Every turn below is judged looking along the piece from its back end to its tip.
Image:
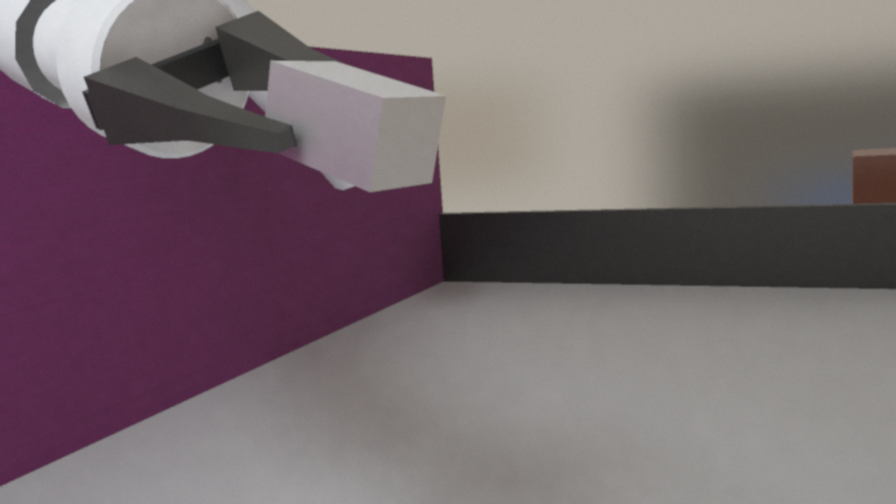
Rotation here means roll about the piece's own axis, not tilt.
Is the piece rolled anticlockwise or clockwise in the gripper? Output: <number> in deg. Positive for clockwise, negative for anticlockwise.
-21
